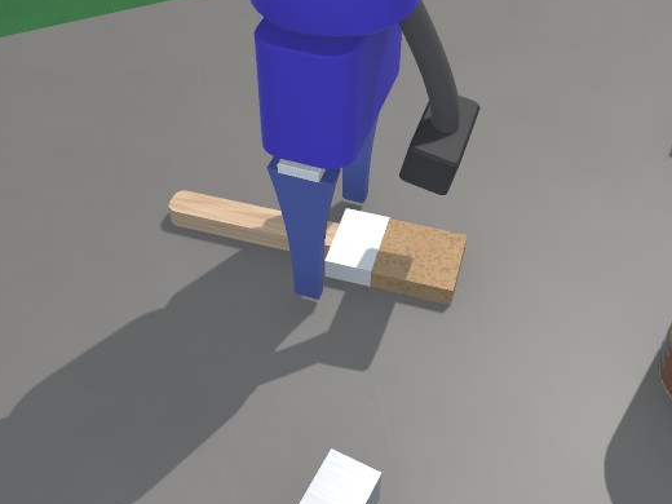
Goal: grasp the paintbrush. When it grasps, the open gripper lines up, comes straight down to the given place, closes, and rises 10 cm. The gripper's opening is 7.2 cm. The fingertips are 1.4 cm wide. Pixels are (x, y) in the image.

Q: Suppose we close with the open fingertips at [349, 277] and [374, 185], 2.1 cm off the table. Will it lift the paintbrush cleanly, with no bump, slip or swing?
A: No.
